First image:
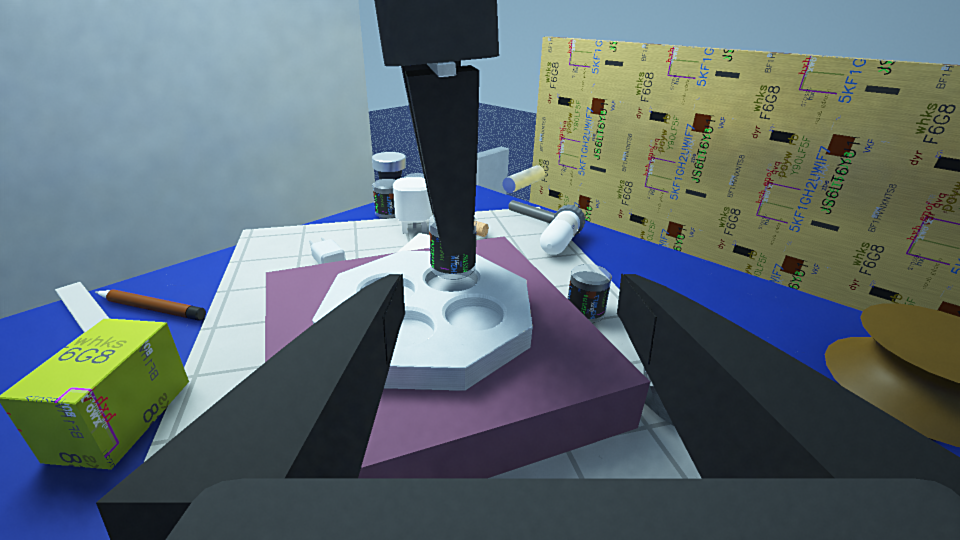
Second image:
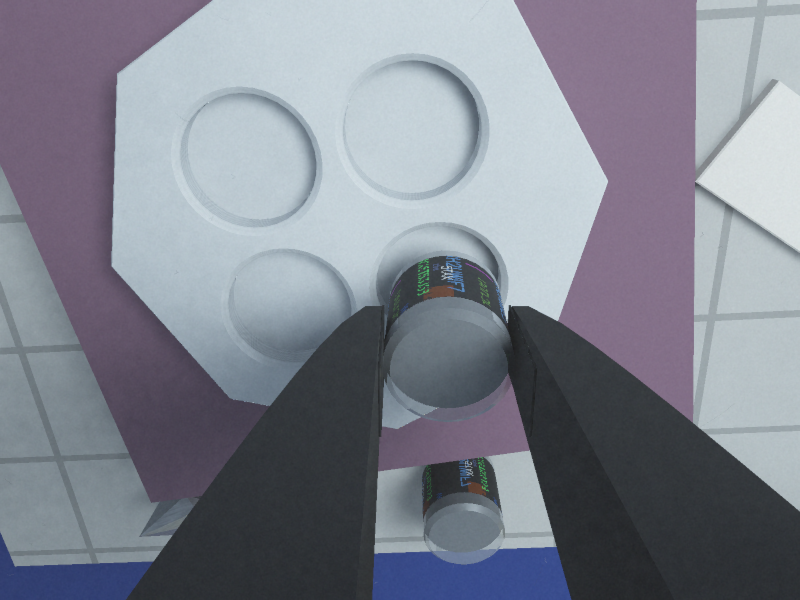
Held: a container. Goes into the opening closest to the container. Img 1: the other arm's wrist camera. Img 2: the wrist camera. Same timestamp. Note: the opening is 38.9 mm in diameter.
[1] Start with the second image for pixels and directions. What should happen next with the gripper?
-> It's lined up and straight, so push it straight in.
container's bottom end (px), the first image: (453, 269)
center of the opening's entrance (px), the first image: (451, 276)
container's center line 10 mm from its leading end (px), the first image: (453, 257)
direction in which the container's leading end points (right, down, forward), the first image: [-0.03, 0.86, 0.52]
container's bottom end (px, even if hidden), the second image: (444, 299)
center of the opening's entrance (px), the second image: (438, 288)
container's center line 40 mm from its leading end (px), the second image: (448, 368)
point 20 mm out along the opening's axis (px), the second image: (441, 317)
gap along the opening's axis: 5.0 mm
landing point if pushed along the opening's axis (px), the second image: (443, 292)
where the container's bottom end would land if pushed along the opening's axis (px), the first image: (453, 275)

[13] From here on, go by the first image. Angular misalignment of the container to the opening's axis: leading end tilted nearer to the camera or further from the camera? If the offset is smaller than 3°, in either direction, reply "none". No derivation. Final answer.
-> none

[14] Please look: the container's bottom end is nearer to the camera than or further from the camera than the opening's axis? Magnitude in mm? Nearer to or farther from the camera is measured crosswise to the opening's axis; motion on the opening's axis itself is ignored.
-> further, 1.8 mm
